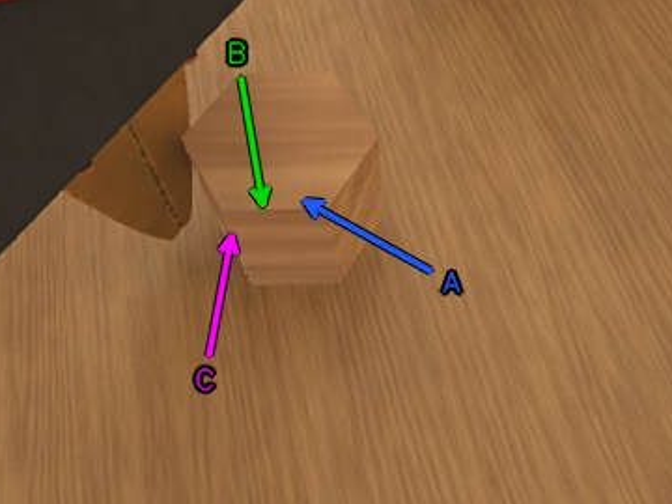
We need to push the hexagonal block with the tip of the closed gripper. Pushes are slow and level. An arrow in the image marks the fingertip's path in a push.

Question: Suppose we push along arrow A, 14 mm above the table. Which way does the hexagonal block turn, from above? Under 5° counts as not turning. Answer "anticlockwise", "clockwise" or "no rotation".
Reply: no rotation
